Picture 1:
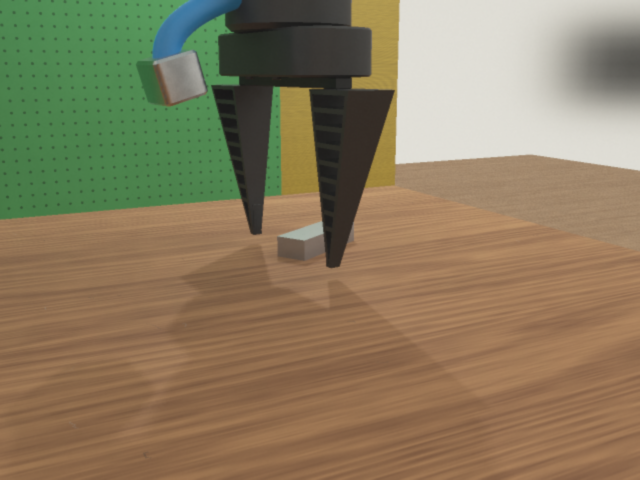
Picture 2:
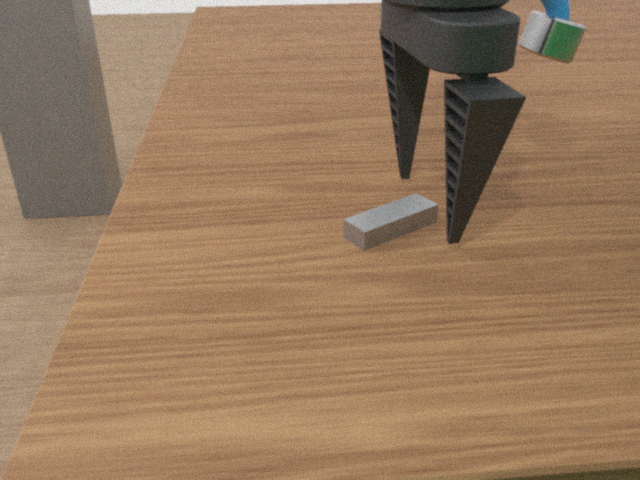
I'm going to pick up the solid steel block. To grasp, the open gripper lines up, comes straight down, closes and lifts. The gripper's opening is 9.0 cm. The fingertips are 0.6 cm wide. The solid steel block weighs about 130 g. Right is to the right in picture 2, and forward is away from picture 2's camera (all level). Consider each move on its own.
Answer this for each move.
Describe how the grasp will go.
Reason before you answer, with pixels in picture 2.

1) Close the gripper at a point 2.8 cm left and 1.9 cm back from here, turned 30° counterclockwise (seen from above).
Open fingertips: [340, 197] and [442, 247]
Their height above the table: 0.7 cm
Way in: clear.
The fingers overlap it by 0.6 cm from their tips.
Width at the pads: 2.0 cm
Once gripped, the pads press on it head-on.
Weight: about 130 g
Center of mass: [391, 220], 0.2 cm horizontally from the middle of where it's gripped
The pads can hold that.
Answer: It's held firmly, and lifts cleanly.

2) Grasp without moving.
Open fingertips: [405, 179] and [450, 239]
Their height above the table: 0.7 cm
Way in: clear.
The fingers overlap it by 0.6 cm from their tips.
They meet a corner or a slope.
That's too steep for friction to hold.
Answer: It slips out as the fingers close.

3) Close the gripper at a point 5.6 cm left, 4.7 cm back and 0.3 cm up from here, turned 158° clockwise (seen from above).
Open fingertips: [305, 209] and [391, 272]
Their height above the table: 0.9 cm
Way in: clear.
Between the pads: nothing. They close 0.6 cm to the side of it.
Answer: The fingers miss it, and close on air.

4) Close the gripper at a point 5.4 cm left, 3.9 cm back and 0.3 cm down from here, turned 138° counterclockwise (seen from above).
Open fingertips: [309, 274] and [380, 211]
Their height above the table: 0.4 cm
Way in: clear.
The fingers overlap it by 1.0 cm from their tips.
They only catch its edge, so the first finger pushes it aside.
Answer: A finger catches its edge, and pushes it aside.

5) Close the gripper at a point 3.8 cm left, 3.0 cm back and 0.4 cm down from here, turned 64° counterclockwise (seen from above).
Open fingertips: [303, 225] and [445, 242]
Their height above the table: 0.3 cm
Way in: clear.
The fingers overlap it by 1.0 cm from their tips.
Width at the pads: 3.1 cm
Once gripped, the pads press on it about 10° from head-on.
Weight: about 130 g
Center of mass: [391, 220], 1.7 cm horizontally from the middle of where it's gripped
The pads can hold that.
Answer: It's held firmly, and lifts cleanly.
